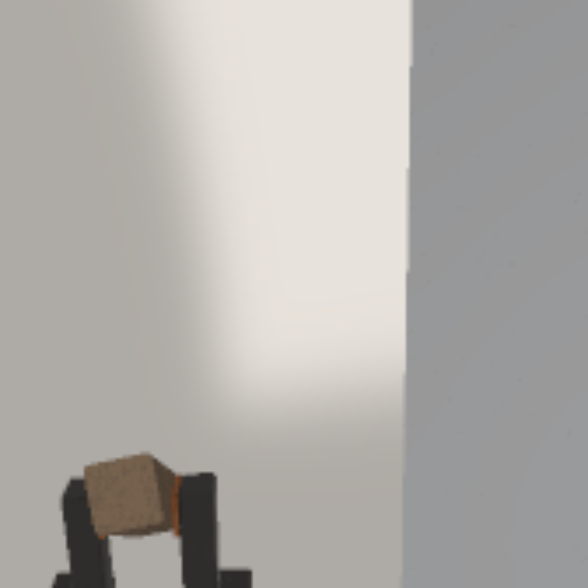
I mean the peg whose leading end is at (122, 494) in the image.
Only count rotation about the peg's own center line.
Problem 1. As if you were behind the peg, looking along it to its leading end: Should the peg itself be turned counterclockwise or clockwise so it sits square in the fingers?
Counterclockwise

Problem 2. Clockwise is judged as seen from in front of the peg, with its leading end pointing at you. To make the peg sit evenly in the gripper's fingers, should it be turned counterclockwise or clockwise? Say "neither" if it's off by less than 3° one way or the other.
Clockwise

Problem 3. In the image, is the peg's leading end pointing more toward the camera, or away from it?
Toward

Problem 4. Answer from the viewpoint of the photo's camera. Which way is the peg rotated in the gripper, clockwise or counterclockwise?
Counterclockwise
